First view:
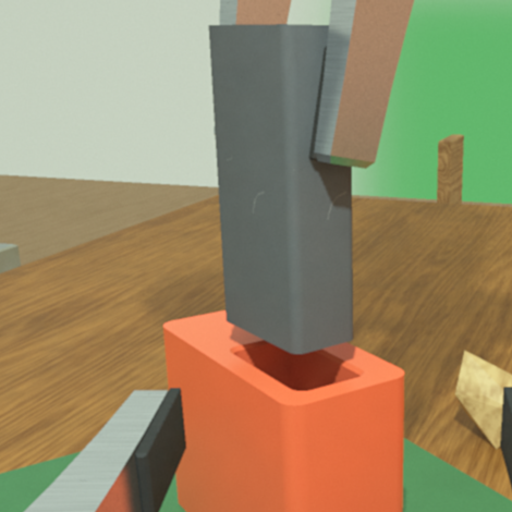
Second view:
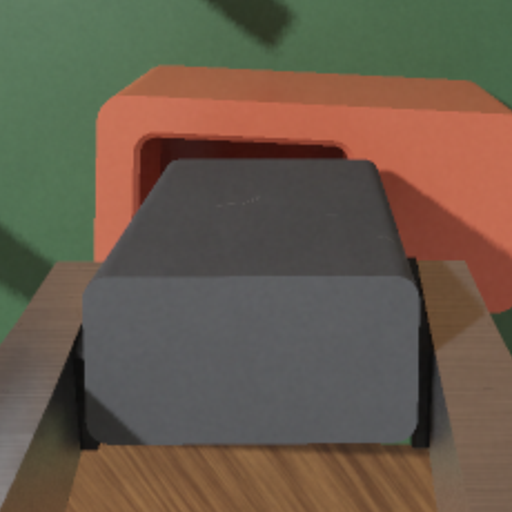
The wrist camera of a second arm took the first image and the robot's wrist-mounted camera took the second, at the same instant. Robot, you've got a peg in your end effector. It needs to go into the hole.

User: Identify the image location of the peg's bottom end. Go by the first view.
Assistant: (287, 329)
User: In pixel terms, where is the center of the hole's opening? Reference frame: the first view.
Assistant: (294, 360)
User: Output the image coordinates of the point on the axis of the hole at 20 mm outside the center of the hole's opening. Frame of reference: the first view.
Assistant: (292, 284)
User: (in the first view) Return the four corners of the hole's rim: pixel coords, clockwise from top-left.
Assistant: (229, 349), (291, 335), (364, 373), (299, 391)
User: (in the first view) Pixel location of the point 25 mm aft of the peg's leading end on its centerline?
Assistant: (284, 233)
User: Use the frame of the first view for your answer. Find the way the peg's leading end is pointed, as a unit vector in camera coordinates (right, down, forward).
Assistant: [-0.01, 0.95, 0.32]
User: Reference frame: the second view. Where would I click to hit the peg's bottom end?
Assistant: (272, 214)
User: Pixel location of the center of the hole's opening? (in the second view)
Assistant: (242, 196)
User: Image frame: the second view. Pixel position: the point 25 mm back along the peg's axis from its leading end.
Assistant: (267, 250)
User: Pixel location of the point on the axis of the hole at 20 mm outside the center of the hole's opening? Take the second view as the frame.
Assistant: (235, 222)
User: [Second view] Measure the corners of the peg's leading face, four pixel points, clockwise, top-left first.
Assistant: (164, 159), (379, 159), (378, 267), (167, 268)
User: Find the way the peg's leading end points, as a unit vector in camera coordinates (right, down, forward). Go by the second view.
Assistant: [-0.03, -0.17, 0.98]
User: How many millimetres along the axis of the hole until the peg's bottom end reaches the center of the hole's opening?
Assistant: 6.8 mm
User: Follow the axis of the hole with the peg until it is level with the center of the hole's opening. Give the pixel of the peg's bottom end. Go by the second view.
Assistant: (273, 205)
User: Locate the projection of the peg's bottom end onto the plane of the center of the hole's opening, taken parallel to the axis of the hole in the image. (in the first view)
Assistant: (288, 353)
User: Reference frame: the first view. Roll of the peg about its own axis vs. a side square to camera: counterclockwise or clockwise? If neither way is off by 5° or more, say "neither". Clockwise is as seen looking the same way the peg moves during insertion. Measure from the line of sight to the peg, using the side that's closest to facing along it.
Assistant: counterclockwise
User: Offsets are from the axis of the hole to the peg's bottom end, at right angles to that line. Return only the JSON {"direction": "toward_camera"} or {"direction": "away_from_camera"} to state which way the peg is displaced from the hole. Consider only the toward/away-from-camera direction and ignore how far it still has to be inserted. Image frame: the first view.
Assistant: {"direction": "away_from_camera"}
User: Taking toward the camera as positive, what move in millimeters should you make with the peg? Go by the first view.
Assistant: 5.2 mm
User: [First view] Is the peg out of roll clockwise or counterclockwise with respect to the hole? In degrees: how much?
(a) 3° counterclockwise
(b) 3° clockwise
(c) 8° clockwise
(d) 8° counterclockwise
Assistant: a
